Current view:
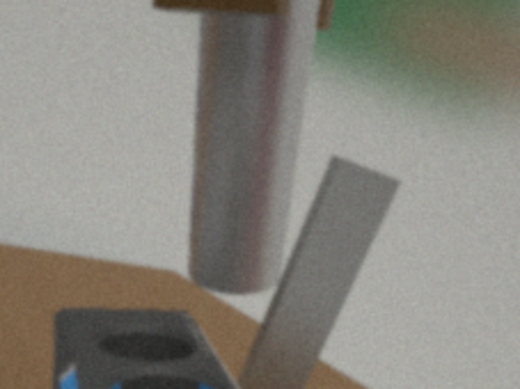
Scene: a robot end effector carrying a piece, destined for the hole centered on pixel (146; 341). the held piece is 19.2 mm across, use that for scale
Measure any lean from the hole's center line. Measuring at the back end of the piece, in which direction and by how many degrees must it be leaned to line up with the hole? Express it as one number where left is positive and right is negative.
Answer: -2°
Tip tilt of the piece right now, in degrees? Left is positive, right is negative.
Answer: -2°
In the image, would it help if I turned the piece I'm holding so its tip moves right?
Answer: No
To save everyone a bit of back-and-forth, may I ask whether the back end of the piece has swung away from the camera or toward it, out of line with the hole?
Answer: Toward
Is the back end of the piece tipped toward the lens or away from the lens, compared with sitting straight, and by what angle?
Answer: Toward the lens, 13°
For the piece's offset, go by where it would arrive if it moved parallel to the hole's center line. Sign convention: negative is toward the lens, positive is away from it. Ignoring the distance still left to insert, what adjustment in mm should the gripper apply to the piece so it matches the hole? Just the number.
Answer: -7.3
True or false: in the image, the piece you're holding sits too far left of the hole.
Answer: False
